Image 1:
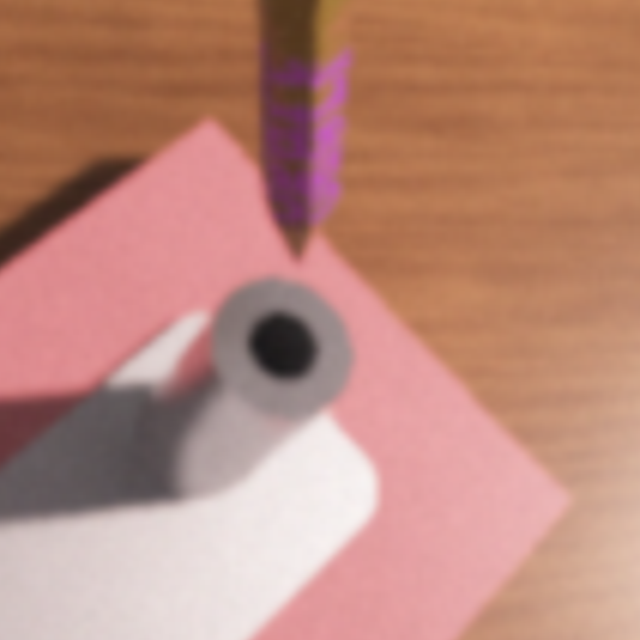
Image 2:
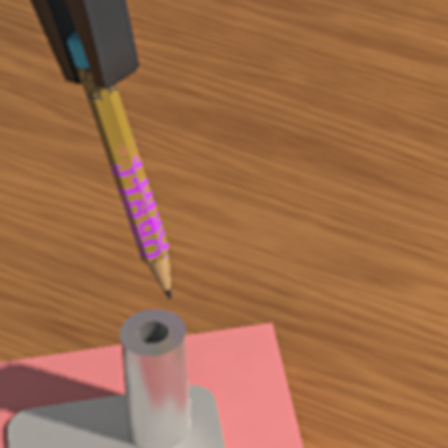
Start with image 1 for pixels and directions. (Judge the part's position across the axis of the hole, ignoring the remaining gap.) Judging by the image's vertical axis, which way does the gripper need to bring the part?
Down
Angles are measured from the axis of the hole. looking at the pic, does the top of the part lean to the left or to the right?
left
